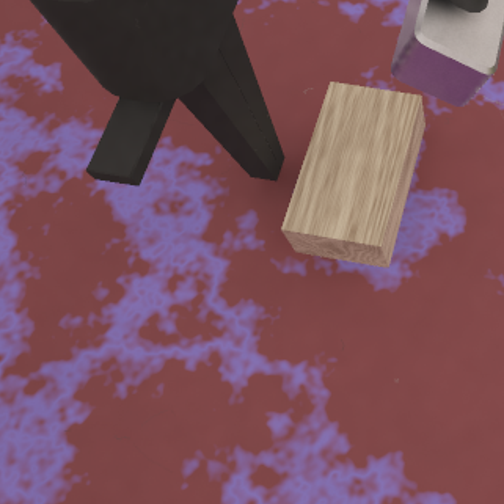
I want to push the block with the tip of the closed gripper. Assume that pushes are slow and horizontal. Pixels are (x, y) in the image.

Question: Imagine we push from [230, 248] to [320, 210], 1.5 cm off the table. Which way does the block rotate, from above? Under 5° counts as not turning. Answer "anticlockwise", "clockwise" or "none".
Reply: anticlockwise
